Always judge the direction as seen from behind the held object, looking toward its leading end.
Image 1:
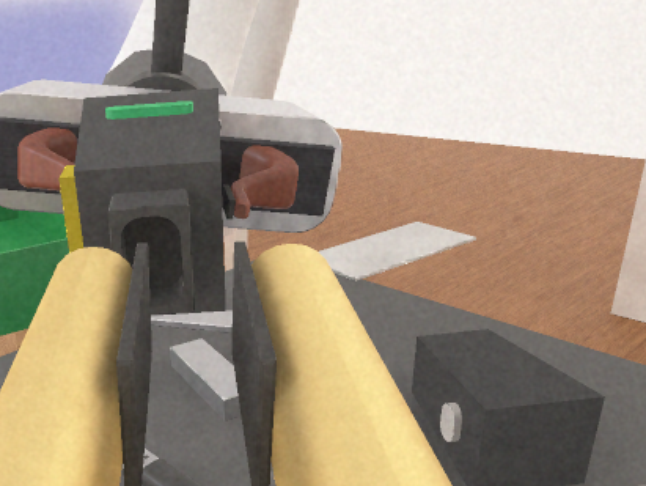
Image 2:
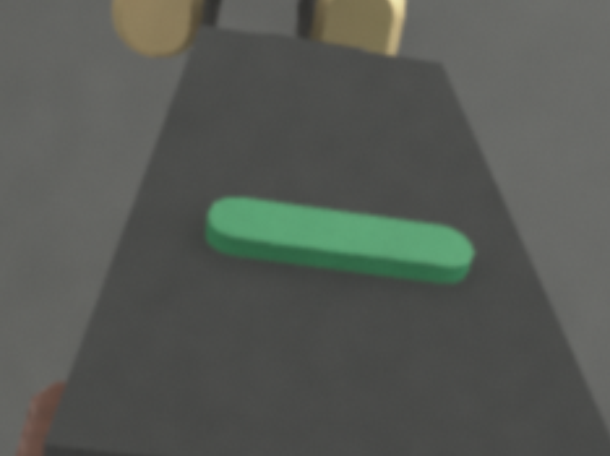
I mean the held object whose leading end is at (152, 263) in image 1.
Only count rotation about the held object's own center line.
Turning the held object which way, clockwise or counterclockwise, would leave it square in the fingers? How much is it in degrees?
counterclockwise, 9 degrees
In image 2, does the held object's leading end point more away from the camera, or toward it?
away
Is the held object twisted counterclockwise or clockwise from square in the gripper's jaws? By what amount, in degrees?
clockwise, 9 degrees
